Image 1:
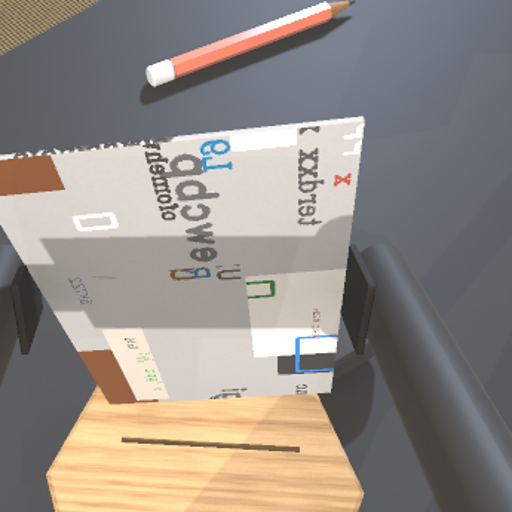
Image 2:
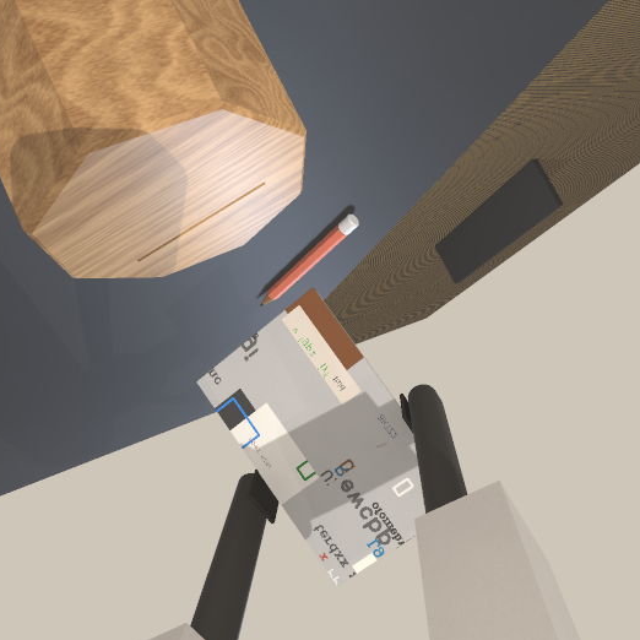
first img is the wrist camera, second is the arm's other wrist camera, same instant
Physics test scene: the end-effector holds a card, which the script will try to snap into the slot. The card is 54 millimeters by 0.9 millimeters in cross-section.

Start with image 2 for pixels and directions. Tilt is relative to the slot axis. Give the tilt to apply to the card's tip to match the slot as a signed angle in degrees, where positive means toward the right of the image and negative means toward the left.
+9.2°
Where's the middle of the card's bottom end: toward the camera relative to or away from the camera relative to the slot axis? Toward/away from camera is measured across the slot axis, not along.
toward
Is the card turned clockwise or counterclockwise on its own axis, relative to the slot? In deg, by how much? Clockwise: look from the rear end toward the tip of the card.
counterclockwise, 3.3°
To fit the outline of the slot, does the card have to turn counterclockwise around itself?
no
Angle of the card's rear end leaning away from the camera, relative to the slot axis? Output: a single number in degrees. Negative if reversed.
+0.2
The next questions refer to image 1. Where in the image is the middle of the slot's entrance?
(210, 444)
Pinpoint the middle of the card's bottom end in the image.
(217, 397)
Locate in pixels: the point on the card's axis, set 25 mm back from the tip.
(206, 350)
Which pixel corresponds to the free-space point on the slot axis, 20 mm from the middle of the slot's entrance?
(213, 424)
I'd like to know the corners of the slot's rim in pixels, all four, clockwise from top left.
(123, 437), (297, 446), (297, 452), (123, 442)
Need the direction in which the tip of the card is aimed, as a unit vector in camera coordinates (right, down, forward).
[0.15, 0.52, 0.84]
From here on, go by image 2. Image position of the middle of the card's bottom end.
(253, 335)
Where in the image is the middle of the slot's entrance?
(199, 223)
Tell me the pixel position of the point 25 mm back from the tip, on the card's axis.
(295, 394)
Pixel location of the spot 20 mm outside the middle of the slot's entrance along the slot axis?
(223, 271)
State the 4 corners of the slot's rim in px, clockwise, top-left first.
(137, 259), (262, 183), (264, 184), (140, 260)
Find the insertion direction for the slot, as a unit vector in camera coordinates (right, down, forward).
[-0.45, -0.89, 0.12]
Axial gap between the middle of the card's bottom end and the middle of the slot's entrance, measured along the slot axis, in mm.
45.7 mm
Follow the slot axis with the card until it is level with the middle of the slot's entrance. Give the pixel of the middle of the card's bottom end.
(198, 221)
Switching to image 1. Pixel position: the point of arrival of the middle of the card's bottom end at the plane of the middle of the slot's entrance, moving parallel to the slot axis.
(209, 448)
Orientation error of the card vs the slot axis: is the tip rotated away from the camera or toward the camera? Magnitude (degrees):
toward, 2.1°
